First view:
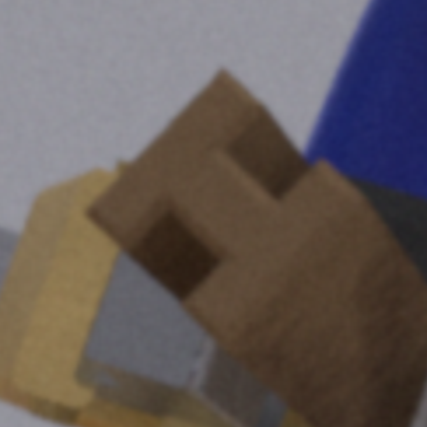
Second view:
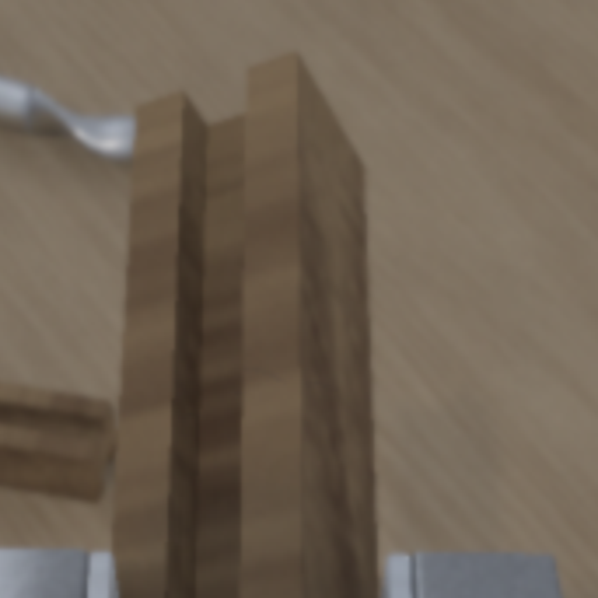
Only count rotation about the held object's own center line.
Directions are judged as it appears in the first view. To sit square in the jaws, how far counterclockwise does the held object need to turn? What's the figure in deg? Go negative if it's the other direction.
25.3
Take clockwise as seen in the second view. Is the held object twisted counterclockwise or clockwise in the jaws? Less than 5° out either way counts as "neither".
counterclockwise
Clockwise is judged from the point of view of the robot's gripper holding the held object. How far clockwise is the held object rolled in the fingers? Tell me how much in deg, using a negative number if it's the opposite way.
-25.3
